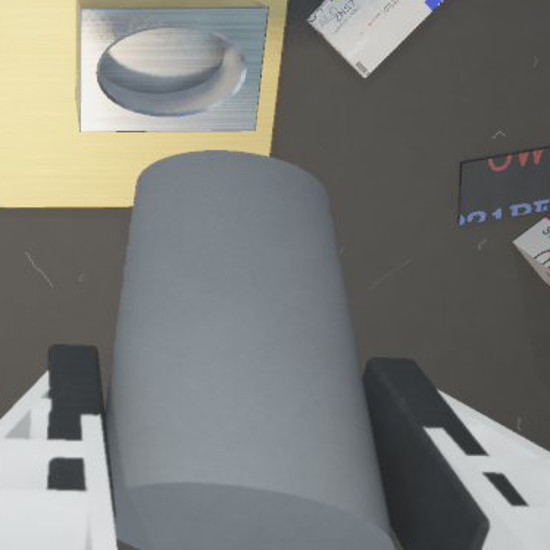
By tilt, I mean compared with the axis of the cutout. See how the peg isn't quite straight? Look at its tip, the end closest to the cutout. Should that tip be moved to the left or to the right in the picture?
Left
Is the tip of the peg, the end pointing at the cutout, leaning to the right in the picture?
Yes
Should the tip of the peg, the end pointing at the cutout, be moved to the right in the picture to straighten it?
No
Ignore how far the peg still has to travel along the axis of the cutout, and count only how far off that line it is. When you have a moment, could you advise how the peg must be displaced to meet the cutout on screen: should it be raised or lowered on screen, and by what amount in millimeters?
Raised, 6.3 mm
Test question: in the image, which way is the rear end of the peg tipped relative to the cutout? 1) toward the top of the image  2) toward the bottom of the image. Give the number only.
2
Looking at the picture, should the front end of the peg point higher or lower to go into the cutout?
lower
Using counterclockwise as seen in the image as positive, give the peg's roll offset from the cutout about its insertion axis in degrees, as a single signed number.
-3
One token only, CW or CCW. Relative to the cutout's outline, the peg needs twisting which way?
CCW
